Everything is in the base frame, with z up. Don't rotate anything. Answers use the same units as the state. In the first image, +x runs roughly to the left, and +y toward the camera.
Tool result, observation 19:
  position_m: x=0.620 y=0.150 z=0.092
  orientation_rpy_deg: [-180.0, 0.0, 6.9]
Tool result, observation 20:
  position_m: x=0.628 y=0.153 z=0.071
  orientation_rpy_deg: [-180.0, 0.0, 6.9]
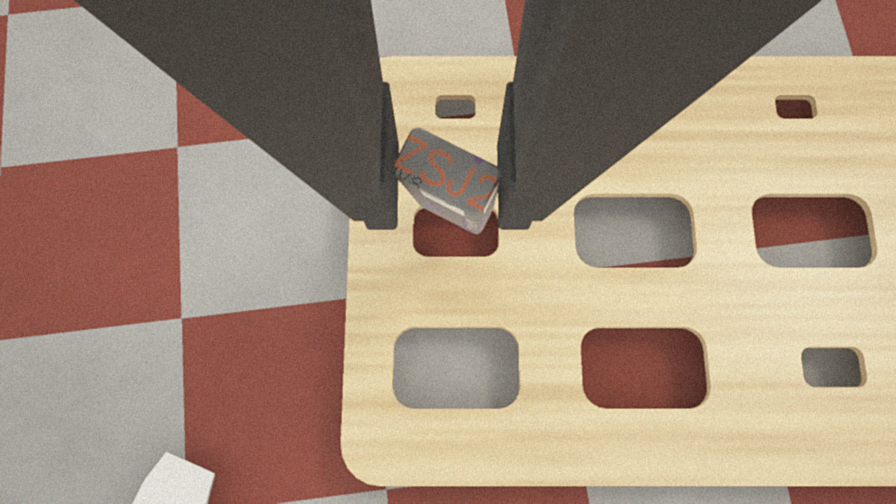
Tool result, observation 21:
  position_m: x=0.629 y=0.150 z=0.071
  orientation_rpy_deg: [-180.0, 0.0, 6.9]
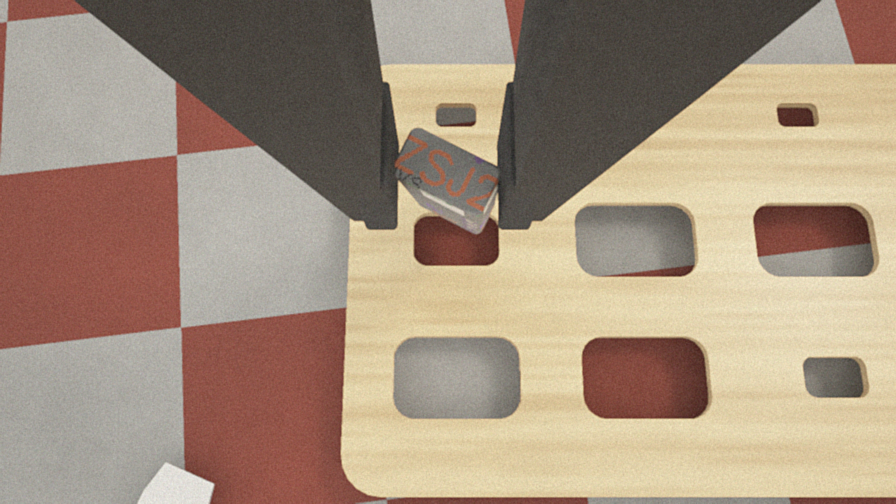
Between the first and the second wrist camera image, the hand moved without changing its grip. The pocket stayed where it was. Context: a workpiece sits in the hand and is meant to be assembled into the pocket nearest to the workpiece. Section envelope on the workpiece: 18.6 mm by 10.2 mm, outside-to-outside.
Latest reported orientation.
[-180.0, 0.0, 6.9]
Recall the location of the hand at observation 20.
x=0.628 y=0.153 z=0.071
